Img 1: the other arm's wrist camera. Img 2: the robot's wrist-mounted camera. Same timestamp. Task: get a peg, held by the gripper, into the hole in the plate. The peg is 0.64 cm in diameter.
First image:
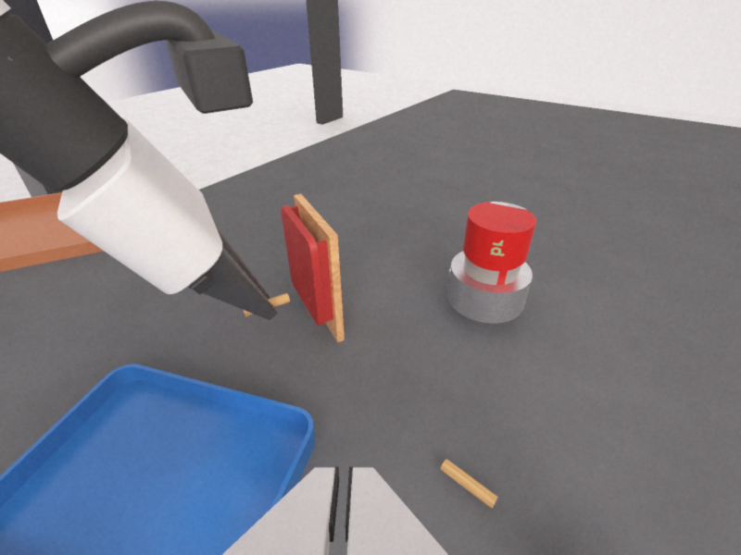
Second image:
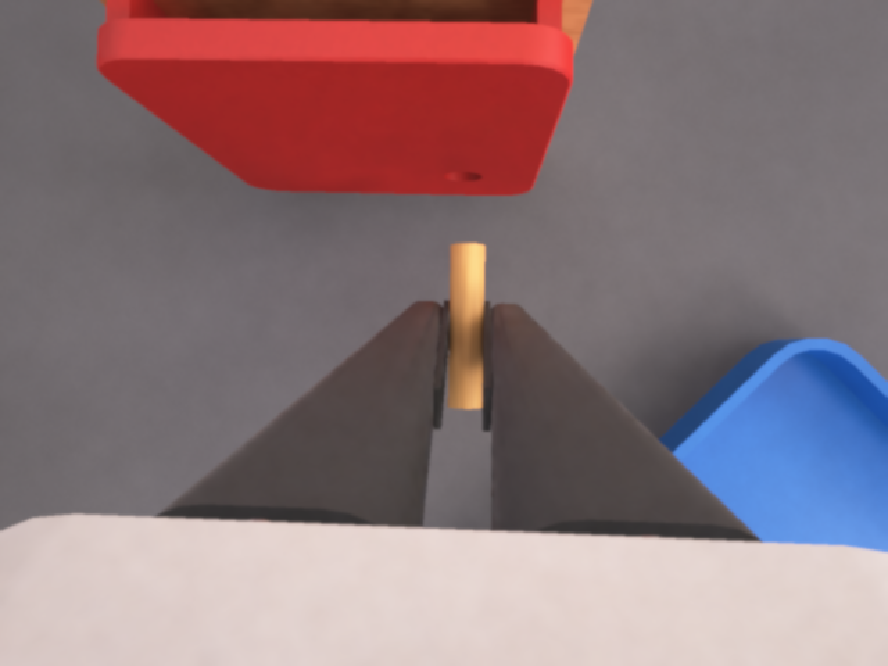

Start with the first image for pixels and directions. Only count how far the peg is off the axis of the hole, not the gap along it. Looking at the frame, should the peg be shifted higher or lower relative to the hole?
Lower
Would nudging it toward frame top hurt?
Yes
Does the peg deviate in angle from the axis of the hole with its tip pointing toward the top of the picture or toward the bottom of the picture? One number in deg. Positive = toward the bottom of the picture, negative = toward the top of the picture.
-1
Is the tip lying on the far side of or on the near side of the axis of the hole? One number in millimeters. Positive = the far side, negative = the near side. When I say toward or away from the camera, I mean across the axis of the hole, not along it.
-6.6
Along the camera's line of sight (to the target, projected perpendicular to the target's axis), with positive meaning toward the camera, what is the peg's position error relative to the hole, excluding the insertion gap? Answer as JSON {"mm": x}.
{"mm": 6.6}
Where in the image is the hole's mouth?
(309, 299)
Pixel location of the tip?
(288, 297)
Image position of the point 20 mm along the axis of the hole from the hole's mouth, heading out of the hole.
(282, 308)
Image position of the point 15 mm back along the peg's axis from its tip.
(266, 304)
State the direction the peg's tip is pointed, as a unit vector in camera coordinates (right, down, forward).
[0.88, -0.30, 0.36]
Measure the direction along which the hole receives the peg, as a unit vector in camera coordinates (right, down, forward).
[0.89, -0.28, 0.36]
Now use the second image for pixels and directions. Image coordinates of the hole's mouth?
(463, 176)
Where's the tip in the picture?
(467, 245)
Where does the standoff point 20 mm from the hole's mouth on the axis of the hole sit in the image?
(460, 277)
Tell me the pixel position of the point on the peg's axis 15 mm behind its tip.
(466, 326)
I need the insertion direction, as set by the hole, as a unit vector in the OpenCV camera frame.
[0.03, -1.00, 0.02]
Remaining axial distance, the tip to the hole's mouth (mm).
15.0 mm
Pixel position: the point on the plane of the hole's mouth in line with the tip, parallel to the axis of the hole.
(469, 164)
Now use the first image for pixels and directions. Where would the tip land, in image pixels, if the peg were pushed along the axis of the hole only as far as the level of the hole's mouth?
(309, 291)
